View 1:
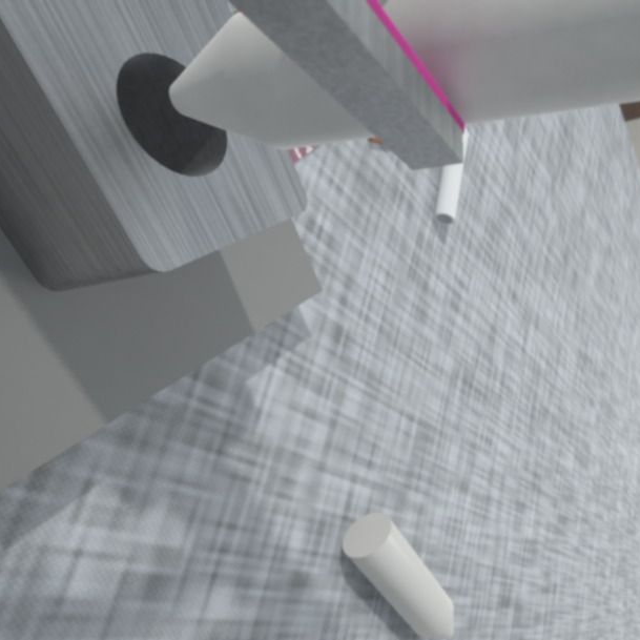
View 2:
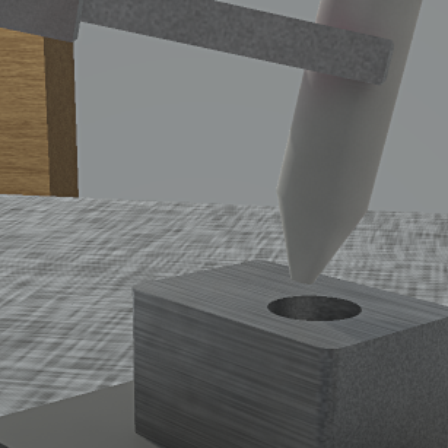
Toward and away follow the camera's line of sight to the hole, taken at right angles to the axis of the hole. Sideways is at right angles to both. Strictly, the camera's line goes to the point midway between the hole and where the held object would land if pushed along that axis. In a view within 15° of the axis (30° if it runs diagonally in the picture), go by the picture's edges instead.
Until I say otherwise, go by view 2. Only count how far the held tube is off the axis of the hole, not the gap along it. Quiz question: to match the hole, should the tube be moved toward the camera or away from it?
Away from it
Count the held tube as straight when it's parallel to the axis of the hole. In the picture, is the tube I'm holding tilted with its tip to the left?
Yes
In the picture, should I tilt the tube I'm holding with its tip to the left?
No
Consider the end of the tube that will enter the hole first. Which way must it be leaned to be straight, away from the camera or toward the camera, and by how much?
Away from the camera, 2.0°
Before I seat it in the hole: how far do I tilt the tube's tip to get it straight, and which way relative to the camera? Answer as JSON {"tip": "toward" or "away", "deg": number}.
{"tip": "away", "deg": 2.0}
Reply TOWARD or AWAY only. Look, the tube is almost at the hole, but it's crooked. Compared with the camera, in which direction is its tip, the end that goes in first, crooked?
TOWARD
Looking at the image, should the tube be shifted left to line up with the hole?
No
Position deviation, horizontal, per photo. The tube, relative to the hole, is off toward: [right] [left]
Left
